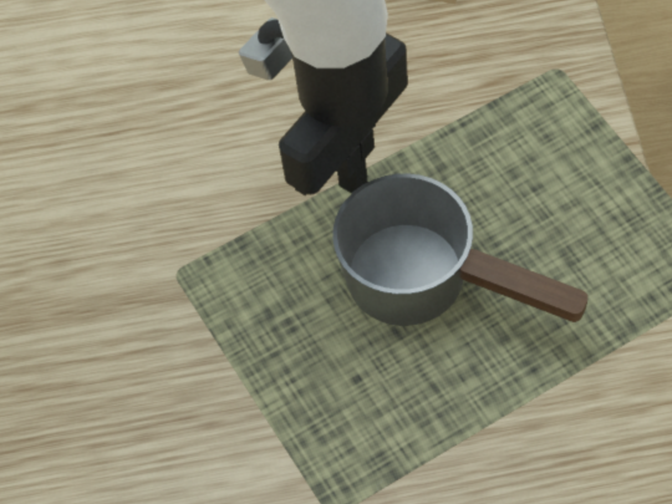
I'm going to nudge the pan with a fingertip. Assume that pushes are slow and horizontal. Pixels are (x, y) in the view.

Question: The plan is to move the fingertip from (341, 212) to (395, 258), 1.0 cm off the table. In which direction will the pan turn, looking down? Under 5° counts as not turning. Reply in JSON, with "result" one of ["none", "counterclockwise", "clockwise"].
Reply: {"result": "none"}
